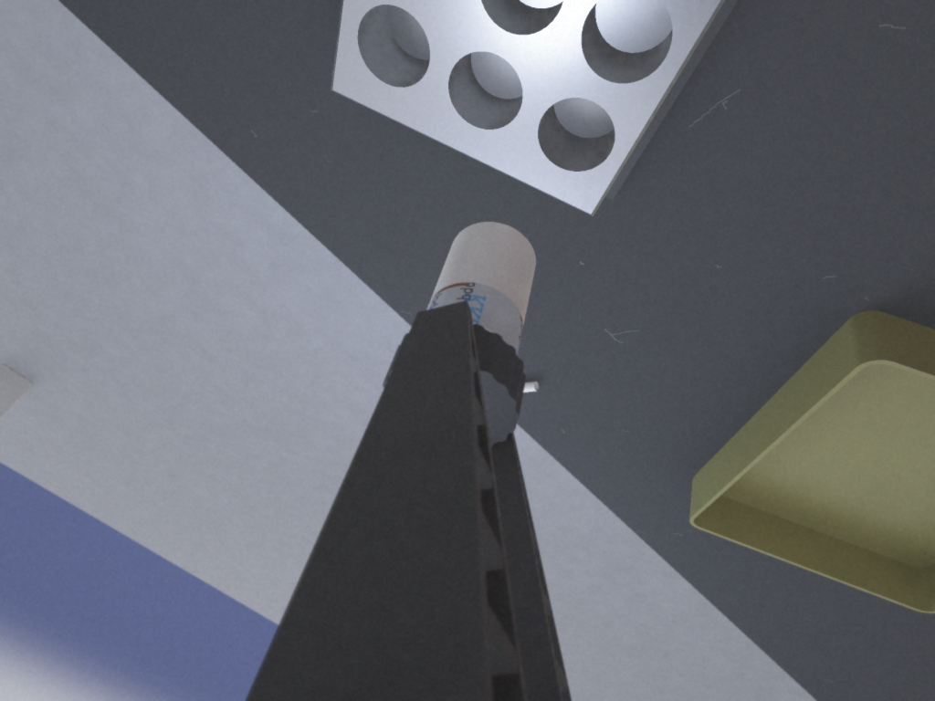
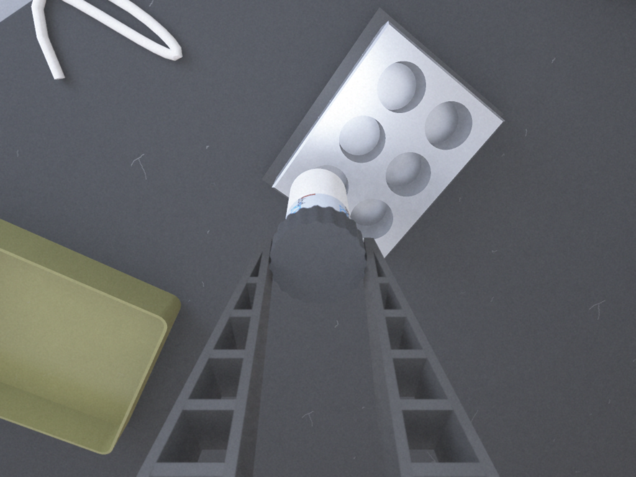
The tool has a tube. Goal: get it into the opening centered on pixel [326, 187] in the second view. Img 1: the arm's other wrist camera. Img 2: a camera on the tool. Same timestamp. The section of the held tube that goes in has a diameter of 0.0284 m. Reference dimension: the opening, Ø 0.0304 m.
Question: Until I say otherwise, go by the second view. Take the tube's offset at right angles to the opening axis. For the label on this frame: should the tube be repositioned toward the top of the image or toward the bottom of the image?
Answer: Bottom
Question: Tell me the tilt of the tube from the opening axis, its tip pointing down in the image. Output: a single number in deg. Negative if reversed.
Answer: -7.3
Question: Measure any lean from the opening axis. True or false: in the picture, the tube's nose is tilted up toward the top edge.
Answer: True
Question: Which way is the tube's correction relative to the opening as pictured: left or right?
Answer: Right
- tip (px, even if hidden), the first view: (493, 257)
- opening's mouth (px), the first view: (575, 136)
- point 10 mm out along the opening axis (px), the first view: (570, 148)
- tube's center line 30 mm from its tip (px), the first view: (476, 316)
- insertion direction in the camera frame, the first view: [0.31, -0.70, 0.64]
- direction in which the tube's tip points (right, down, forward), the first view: [0.20, -0.69, 0.70]
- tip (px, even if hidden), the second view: (318, 194)
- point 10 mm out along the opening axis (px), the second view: (326, 191)
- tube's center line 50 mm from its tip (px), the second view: (318, 244)
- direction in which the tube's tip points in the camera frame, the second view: [0.00, -0.48, 0.87]
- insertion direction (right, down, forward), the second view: [0.02, -0.37, 0.93]
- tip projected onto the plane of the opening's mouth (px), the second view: (319, 166)
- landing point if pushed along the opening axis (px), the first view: (543, 152)
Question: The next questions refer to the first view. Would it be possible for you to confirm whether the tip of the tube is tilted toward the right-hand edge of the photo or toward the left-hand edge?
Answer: It is tilted toward the left-hand edge.
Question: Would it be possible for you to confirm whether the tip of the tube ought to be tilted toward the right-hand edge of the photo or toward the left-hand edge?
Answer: It ought to be tilted toward the right-hand edge.
